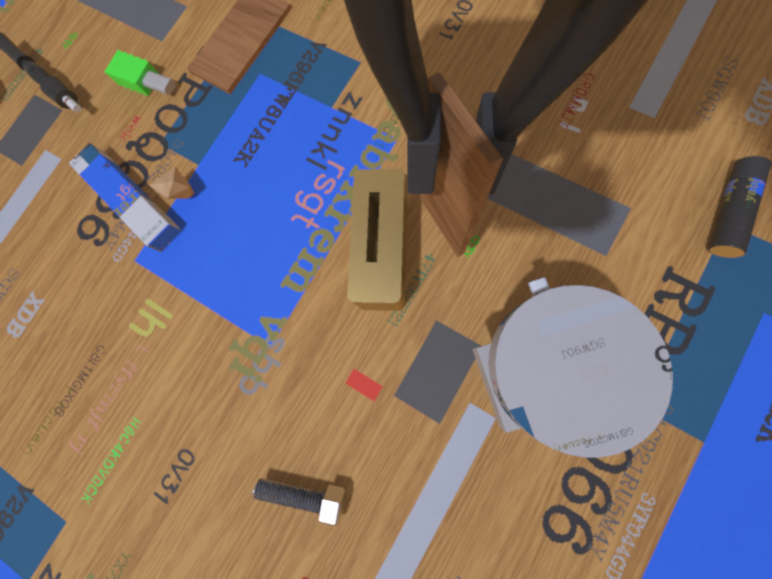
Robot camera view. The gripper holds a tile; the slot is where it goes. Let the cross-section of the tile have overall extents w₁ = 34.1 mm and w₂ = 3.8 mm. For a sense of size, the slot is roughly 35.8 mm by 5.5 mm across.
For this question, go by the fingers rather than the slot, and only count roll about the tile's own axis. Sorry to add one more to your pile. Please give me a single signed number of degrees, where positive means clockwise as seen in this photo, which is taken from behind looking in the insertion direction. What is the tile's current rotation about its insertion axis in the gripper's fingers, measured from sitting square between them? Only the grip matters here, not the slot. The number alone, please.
-30

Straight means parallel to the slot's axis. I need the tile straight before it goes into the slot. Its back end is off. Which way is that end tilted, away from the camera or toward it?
Away from the camera.

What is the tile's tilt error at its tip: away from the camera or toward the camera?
The tip is off by 5° toward the camera.

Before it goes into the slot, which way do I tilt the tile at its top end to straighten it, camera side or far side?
Camera side

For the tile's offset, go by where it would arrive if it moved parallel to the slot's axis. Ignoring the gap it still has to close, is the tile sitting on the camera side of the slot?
Yes

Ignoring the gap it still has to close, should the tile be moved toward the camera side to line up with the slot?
No

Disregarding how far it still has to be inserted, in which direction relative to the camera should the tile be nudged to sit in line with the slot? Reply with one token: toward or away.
away

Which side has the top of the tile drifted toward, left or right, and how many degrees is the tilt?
Right, 3°

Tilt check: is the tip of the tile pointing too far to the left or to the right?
left

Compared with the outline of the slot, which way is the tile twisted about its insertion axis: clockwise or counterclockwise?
It's twisted counterclockwise.

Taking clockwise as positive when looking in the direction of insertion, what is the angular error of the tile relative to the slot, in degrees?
-30°

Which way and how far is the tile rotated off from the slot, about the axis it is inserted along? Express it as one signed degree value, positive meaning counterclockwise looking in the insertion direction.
+30°

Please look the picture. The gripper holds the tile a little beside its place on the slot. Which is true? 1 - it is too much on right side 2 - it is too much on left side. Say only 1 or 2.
1

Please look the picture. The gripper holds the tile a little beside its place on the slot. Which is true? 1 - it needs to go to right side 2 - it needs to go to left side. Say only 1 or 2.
2

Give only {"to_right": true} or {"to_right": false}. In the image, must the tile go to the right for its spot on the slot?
{"to_right": false}
